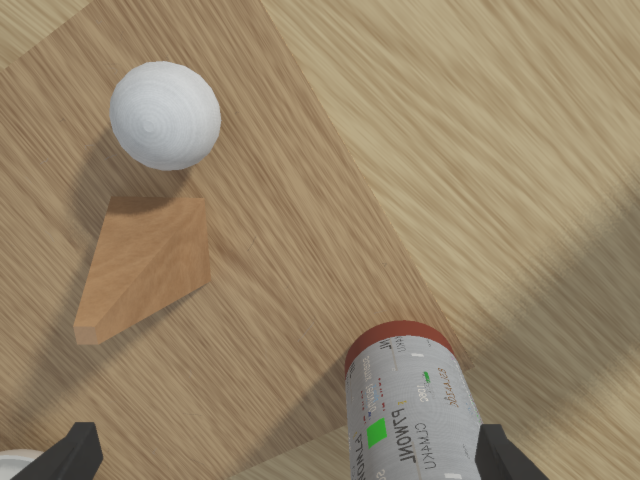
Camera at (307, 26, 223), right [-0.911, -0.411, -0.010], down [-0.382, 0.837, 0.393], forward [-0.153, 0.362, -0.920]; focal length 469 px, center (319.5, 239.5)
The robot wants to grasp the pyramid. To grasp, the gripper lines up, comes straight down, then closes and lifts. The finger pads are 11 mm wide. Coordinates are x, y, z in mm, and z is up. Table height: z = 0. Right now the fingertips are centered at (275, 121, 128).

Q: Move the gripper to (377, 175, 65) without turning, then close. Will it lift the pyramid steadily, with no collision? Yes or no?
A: No
